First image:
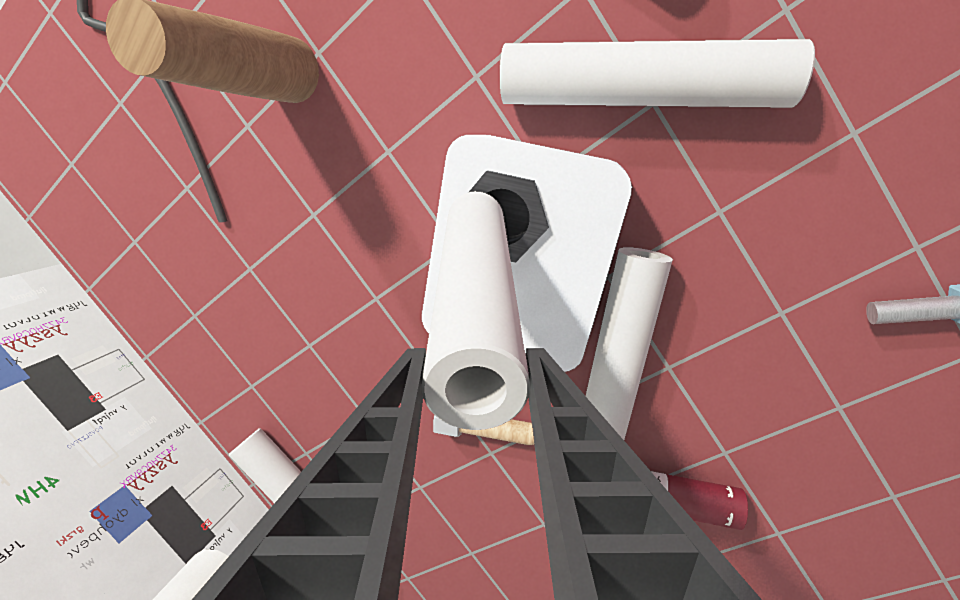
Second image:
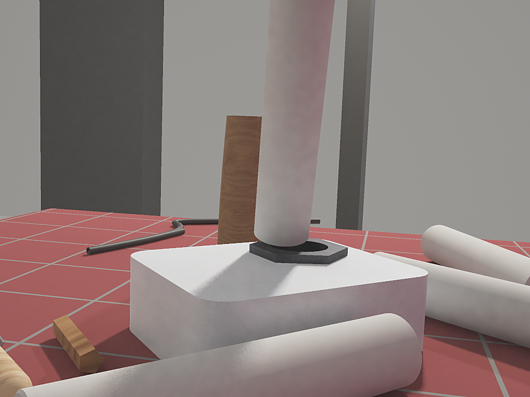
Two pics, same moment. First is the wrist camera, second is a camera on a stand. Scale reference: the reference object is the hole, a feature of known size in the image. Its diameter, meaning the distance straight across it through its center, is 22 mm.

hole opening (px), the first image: [501, 217]
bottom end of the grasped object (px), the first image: [475, 219]
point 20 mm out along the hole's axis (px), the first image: [490, 226]
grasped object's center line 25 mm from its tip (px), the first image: [475, 243]
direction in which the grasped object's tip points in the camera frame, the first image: [-0.01, -0.47, 0.88]
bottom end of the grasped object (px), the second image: [281, 233]
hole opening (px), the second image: [298, 245]
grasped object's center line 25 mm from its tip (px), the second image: [286, 173]
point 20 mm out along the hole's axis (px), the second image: [301, 192]
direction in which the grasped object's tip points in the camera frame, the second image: [-0.07, 0.92, 0.39]
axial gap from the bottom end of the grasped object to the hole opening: 3.2 mm
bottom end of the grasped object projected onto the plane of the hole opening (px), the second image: [281, 241]
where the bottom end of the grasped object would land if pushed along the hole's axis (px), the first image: [477, 217]
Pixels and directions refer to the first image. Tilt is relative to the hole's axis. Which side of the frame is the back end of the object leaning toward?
Right
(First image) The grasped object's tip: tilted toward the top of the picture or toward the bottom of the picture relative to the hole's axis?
up
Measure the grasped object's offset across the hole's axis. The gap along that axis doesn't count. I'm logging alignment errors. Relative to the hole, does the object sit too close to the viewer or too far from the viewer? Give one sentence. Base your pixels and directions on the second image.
It sits too far from the viewer.
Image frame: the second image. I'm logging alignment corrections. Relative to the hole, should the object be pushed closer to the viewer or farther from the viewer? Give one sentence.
It should be pushed closer to the viewer.
